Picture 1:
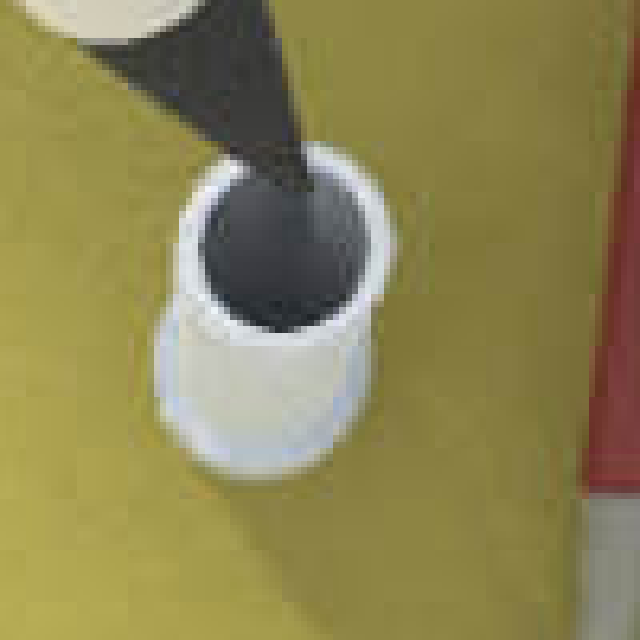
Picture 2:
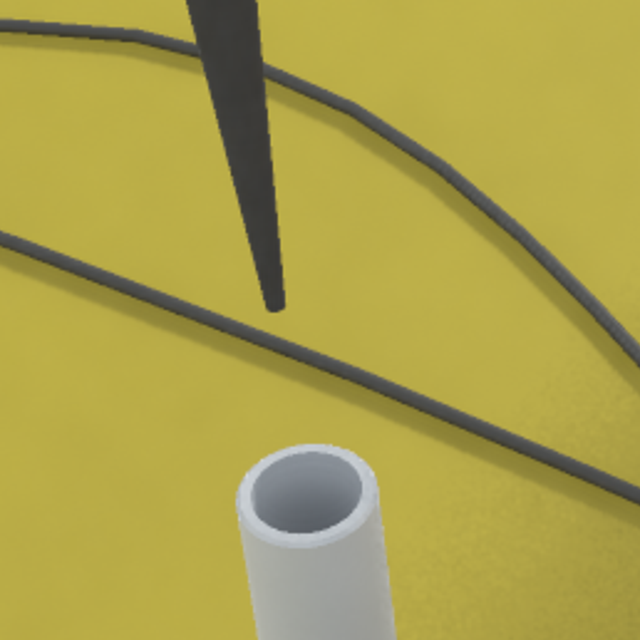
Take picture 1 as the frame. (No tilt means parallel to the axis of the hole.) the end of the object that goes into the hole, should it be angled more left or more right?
left
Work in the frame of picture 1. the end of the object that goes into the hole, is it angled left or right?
right
